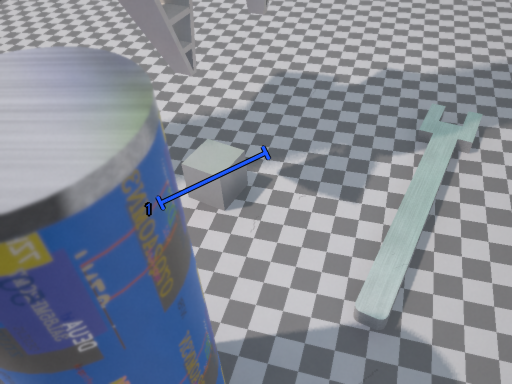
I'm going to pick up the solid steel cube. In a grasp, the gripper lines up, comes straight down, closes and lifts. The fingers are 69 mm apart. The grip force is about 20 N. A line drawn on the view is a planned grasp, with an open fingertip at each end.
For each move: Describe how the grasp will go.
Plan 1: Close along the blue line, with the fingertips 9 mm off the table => It's held firmly, and lifts cleanly.
